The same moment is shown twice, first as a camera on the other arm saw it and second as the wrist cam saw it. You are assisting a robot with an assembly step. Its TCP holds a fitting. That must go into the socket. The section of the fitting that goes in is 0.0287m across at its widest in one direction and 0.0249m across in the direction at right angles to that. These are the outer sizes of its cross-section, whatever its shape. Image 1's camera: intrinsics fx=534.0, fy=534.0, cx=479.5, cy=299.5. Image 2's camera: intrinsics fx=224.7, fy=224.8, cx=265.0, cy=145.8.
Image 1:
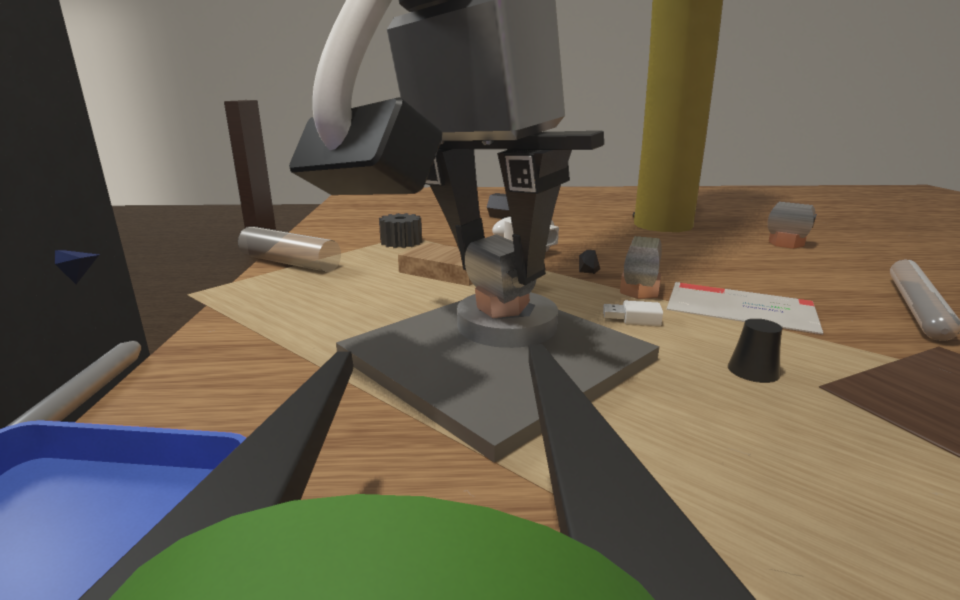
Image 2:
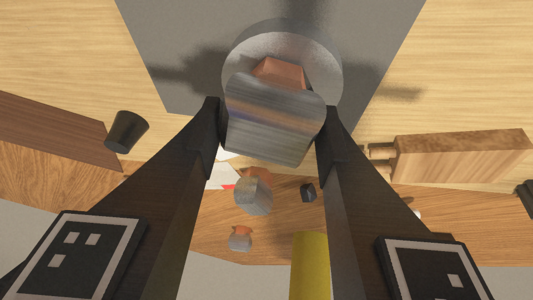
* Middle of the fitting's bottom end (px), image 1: (503, 306)
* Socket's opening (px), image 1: (507, 307)
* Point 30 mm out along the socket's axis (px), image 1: (508, 255)
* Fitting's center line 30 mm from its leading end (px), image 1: (498, 255)
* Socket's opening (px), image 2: (280, 91)
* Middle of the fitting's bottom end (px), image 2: (276, 86)
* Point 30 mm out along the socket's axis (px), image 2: (272, 143)
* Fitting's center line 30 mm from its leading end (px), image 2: (267, 132)
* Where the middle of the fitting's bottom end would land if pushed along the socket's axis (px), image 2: (277, 82)
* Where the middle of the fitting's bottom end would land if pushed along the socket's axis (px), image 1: (503, 310)

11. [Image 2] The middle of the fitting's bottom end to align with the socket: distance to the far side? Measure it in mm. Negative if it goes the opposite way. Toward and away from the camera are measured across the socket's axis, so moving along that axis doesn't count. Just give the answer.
5

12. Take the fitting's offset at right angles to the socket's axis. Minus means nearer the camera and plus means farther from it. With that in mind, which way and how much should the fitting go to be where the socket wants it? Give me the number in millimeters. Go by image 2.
+5 mm

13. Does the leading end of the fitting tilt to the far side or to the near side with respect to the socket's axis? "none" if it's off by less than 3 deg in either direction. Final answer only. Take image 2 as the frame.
Far side

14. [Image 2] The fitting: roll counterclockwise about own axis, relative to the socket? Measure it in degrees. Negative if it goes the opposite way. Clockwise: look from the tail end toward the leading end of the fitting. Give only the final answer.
-10.0

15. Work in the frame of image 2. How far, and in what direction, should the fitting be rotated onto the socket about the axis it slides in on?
10.0 degrees counterclockwise

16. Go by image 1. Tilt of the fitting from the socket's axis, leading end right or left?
Right

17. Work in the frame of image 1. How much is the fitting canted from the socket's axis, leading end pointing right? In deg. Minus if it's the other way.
5.7
